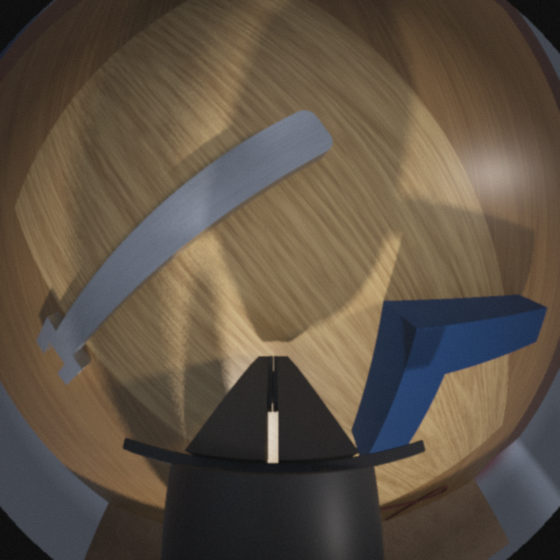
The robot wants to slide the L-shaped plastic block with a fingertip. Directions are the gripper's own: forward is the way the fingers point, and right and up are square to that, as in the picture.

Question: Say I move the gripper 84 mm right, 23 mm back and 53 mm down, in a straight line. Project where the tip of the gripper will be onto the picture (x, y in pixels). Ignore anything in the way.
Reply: (393, 415)

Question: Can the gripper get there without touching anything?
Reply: No
